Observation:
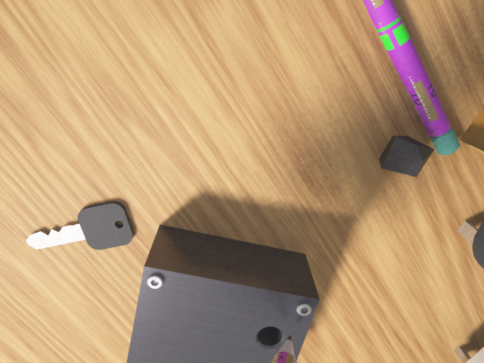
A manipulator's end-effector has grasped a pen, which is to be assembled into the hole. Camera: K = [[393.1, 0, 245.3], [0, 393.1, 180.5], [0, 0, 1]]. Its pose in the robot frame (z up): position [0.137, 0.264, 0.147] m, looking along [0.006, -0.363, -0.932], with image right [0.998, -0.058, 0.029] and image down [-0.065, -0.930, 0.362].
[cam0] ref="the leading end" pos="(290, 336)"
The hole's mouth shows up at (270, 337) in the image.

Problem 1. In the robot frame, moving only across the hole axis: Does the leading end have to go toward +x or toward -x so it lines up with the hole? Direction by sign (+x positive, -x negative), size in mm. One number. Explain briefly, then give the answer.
Move to the right ≈ -8.5 mm, along [1.00, 0.09, 0.00]
Move away from the viewer ≈ 4.7 mm, along [0.09, -1.00, 0.00]
x: -8.5 × 1.0 + 4.7 × 0.09 = -8.1 mm
Answer: -8.1
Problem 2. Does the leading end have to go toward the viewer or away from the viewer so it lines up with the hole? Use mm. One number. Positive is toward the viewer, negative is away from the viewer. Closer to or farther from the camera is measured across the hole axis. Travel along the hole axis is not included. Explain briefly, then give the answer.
Leading end at (290, 336), hole at (270, 337)
Gap along the axis ≈ 5.8 mm
Pushed straight in, it lands at (288, 326)
Its miss has a component of 8.4 px toward the viewer
Scale that way ≈ 1.81 px/mm
Offset = 8.4 / 1.81 = 4.6 mm
Answer: -4.6
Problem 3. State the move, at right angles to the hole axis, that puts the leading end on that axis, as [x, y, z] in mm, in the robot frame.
[-8.0, -5.4, 0.0]
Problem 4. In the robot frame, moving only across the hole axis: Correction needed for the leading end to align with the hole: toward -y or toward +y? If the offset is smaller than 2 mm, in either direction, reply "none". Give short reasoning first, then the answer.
Move to the right ≈ -8.5 mm, along [1.00, 0.09, 0.00]
Move away from the viewer ≈ 4.7 mm, along [0.09, -1.00, 0.00]
y: -8.5 × 0.09 + 4.7 × -1.0 = -5.5 mm
Answer: -y
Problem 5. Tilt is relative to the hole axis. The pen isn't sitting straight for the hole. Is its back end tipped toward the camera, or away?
Toward
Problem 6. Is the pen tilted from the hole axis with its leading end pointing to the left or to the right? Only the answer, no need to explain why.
Right
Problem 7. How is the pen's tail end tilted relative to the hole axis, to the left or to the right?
Left
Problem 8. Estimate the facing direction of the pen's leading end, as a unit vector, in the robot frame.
[0.20, -0.31, -0.93]
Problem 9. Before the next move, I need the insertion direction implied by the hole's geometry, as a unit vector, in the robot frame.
[0.00, 0.00, -1.00]
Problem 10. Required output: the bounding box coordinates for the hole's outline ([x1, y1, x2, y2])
[258, 328, 282, 347]
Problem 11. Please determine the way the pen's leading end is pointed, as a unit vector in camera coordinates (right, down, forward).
[0.20, -0.06, 0.98]
